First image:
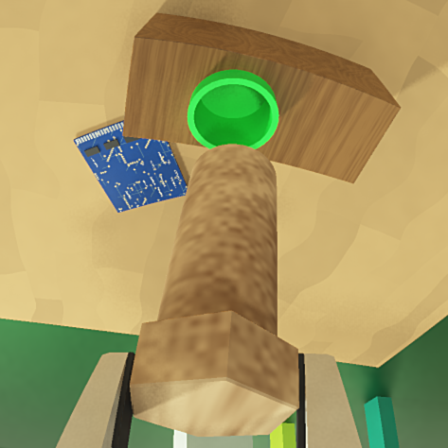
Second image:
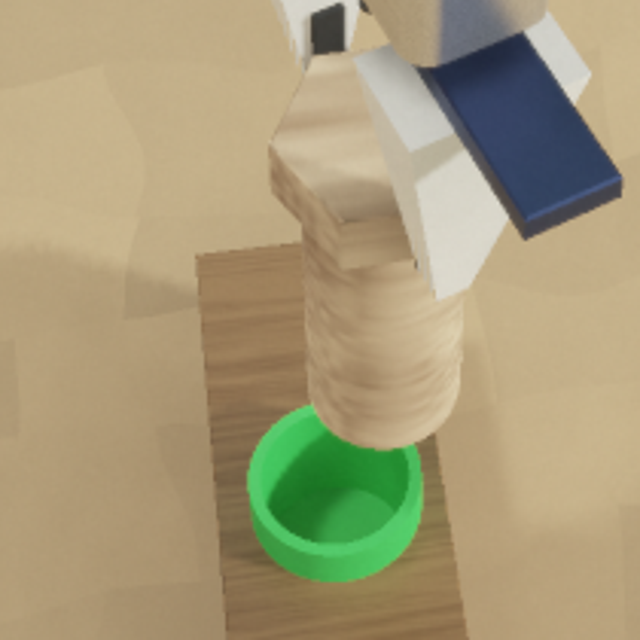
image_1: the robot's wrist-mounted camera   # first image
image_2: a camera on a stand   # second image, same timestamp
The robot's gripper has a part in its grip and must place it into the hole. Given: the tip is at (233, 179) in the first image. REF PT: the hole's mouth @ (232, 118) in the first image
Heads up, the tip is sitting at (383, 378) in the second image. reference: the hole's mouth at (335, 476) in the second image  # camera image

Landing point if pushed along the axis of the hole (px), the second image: (385, 455)
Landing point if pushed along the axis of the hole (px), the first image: (233, 141)
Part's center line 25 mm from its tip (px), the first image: (228, 223)
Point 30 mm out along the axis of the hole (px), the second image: (331, 397)
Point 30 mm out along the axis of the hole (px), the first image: (232, 154)
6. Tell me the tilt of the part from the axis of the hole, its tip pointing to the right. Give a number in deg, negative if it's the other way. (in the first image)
4
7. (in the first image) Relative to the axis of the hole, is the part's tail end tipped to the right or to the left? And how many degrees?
4° left
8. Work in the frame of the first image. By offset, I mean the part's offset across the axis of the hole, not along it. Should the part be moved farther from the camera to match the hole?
No
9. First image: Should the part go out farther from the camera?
No
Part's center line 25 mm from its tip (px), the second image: (384, 315)
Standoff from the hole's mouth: 0.0294 m
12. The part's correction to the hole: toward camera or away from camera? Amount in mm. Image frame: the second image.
Toward camera, 4.3 mm.
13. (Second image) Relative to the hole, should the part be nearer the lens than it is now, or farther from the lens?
Nearer
